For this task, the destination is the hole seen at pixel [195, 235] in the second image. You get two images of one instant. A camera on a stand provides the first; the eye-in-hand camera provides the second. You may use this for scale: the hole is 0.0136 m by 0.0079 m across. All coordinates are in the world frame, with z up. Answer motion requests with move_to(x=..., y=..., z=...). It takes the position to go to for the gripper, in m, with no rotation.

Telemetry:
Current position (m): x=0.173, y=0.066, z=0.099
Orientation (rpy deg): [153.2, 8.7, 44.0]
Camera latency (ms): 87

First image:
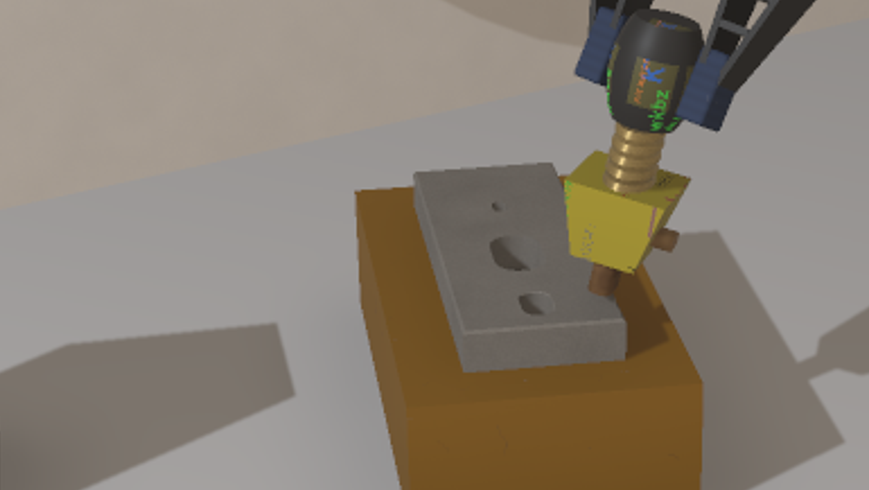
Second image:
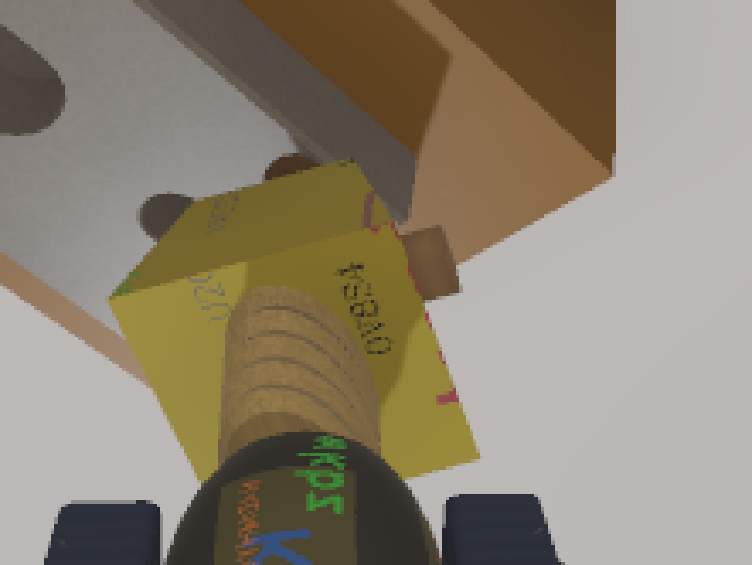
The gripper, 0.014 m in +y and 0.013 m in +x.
move_to(x=0.186, y=0.080, z=0.099)
